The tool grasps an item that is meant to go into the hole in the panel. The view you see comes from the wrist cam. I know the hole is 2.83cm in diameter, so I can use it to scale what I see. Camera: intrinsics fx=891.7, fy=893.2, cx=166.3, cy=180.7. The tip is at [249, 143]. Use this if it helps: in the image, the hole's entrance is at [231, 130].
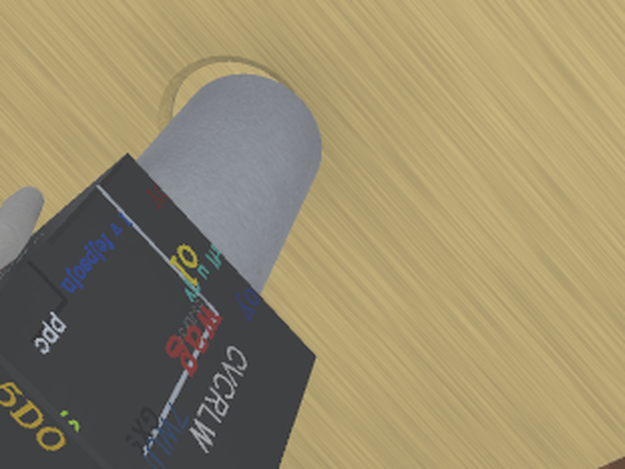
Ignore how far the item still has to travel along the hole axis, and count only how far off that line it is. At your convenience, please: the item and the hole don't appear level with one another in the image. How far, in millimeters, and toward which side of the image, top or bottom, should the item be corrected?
Toward the bottom, 3 mm
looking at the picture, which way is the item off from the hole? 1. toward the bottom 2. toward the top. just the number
2
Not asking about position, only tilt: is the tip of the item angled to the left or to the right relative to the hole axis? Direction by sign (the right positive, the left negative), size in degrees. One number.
0
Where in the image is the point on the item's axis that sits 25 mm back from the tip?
[209, 204]
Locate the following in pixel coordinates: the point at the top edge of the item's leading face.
[252, 74]
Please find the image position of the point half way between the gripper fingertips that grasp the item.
[117, 322]
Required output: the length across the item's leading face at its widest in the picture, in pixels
147
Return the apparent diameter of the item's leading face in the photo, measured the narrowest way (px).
129
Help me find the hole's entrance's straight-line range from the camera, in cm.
18.3 cm
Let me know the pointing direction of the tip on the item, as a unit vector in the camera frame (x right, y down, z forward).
[0.34, -0.44, 0.83]
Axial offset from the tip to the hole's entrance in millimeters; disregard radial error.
12 mm
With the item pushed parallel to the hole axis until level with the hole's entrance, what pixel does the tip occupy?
[264, 120]
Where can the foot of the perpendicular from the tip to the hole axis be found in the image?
[214, 154]
